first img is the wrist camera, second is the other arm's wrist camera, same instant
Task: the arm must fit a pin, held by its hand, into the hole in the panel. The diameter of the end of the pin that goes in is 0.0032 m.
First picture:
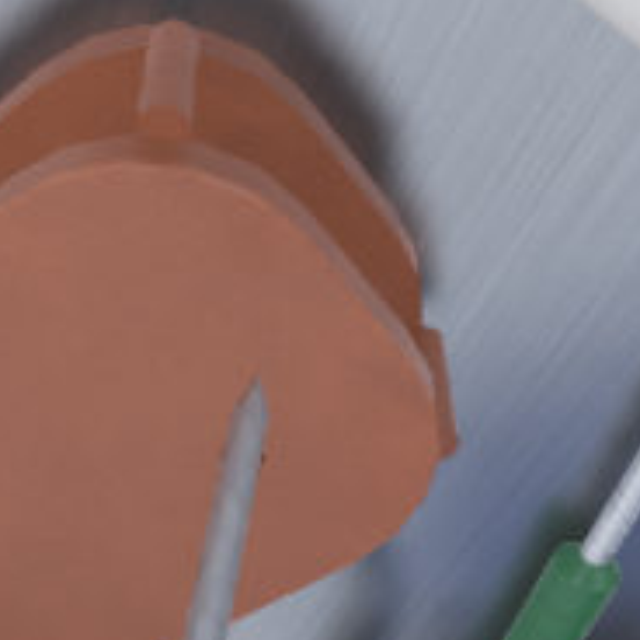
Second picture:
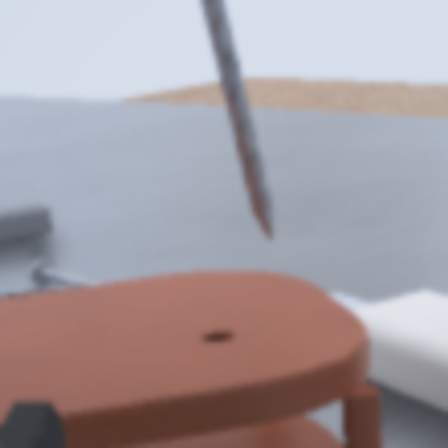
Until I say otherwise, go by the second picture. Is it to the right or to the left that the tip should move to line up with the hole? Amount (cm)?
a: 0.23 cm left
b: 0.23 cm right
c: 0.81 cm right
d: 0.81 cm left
d
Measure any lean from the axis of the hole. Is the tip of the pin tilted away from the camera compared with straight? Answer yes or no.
yes
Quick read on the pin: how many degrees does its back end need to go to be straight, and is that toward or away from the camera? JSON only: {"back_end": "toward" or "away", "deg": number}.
{"back_end": "away", "deg": 3}
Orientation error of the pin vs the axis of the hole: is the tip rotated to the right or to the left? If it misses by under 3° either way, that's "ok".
right
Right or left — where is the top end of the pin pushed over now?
It is pushed over to the left.
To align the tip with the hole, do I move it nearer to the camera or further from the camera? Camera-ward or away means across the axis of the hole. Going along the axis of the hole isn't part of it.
nearer
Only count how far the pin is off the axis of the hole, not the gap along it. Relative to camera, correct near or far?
Near
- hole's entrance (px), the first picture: (242, 458)
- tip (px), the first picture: (258, 376)
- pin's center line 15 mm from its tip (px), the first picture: (232, 501)
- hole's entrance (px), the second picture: (218, 336)
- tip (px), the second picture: (270, 239)
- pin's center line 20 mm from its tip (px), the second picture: (237, 104)
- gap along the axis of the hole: 0.90 cm
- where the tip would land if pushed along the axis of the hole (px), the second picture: (274, 300)
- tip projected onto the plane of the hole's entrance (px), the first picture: (259, 318)
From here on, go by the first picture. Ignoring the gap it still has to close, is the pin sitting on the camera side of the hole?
Yes
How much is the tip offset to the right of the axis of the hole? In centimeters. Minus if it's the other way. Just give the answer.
+0.14
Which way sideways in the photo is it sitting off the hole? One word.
right
